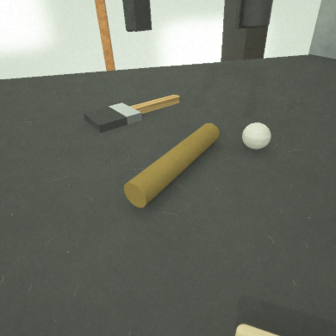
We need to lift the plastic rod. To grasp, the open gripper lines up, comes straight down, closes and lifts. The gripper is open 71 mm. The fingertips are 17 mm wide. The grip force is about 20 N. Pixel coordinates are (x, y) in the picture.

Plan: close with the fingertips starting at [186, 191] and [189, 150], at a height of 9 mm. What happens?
A finger hits the plastic rod on the way in.
